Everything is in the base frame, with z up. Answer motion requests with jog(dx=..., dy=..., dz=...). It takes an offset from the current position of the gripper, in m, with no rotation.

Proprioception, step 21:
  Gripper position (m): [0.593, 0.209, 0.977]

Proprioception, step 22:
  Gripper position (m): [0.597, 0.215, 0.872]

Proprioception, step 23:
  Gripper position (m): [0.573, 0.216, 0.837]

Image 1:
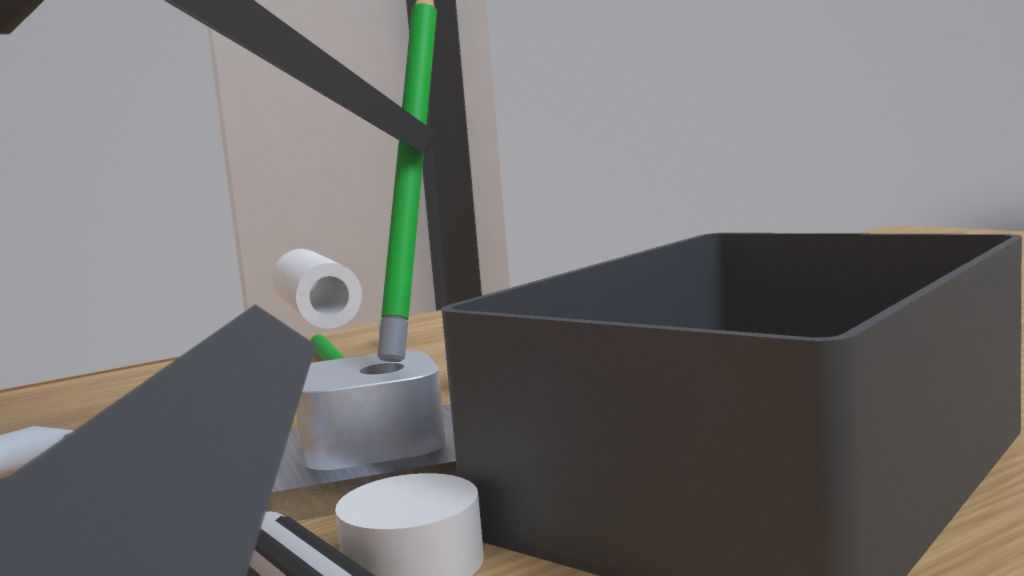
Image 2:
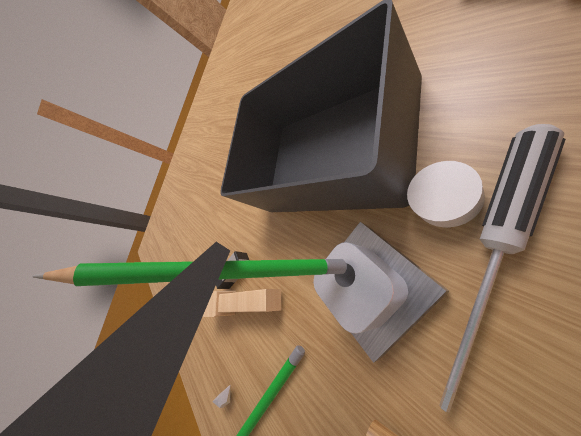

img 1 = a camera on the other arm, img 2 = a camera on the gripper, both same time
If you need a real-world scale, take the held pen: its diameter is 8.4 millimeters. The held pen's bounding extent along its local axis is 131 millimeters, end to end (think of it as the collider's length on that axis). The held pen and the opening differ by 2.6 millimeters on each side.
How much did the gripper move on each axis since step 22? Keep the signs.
[-0.024, 0.001, -0.035]
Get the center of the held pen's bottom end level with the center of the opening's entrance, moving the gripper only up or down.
jog(dx=0.000, dy=0.000, dz=-0.003)
